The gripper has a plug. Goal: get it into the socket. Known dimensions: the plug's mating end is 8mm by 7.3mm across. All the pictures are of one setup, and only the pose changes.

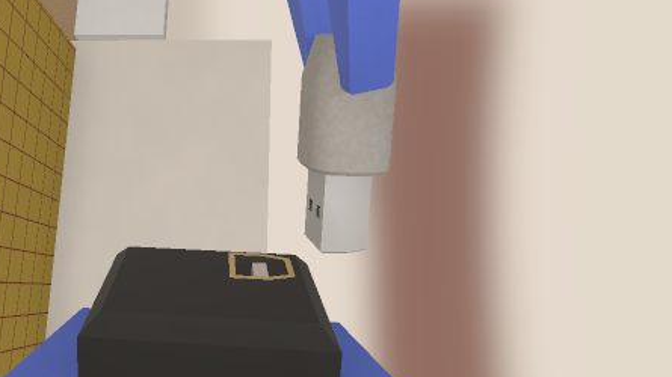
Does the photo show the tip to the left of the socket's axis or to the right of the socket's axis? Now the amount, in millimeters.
right, 10.9 mm

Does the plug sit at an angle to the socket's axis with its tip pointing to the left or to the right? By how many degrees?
0 degrees

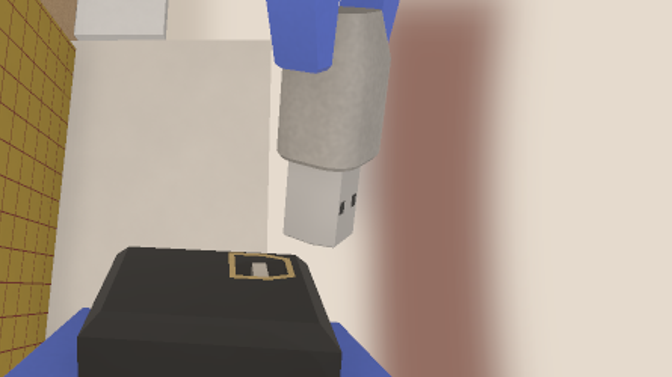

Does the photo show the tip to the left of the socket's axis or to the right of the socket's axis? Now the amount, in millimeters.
right, 8.3 mm

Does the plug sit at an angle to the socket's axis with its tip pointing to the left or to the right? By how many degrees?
left, 1 degree
